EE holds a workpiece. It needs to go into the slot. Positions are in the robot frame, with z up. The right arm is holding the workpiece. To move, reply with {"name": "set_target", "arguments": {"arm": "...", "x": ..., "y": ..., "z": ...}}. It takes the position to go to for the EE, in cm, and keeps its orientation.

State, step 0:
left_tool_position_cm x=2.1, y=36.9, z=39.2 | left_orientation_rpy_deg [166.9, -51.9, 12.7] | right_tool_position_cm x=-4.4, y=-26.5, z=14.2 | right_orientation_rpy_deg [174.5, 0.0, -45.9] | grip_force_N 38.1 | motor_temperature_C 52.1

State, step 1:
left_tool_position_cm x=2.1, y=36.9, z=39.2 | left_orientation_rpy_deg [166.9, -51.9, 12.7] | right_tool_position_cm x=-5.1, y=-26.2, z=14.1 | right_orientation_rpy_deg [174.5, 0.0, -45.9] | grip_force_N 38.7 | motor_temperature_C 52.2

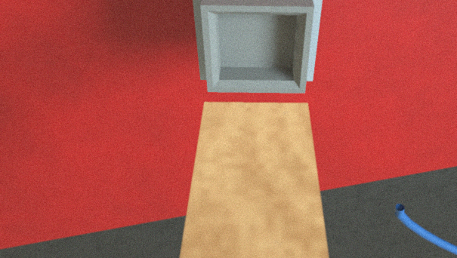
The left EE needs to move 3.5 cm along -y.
{"name": "set_target", "arguments": {"arm": "left", "x": 2.1, "y": 33.4, "z": 39.2}}
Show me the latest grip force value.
38.7 N
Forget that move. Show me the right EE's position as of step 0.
x=-4.4, y=-26.5, z=14.2
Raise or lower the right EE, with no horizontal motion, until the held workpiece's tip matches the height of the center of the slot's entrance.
{"name": "set_target", "arguments": {"arm": "right", "x": -5.1, "y": -26.2, "z": 10.3}}
